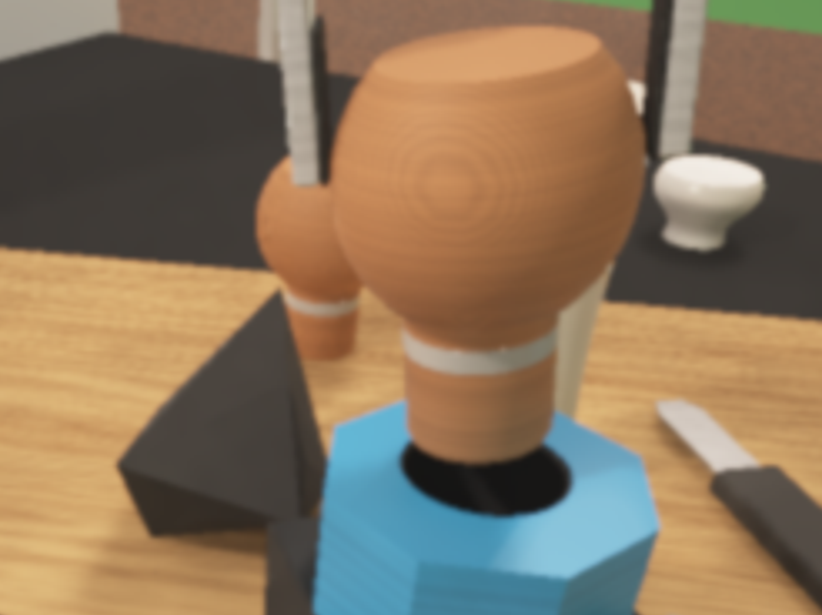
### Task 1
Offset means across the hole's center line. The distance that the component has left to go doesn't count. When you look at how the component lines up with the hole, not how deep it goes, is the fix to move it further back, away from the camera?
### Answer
No
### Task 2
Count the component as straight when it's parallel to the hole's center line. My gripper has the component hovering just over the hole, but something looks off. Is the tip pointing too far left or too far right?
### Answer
Too far right.
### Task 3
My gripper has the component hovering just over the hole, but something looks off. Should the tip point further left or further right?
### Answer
Further left.
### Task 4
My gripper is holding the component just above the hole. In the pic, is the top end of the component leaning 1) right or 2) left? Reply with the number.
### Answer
2
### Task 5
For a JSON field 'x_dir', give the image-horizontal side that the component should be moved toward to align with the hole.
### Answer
right
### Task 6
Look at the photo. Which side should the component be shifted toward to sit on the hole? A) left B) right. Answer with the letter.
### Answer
B
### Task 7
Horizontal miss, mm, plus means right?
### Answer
-3 mm
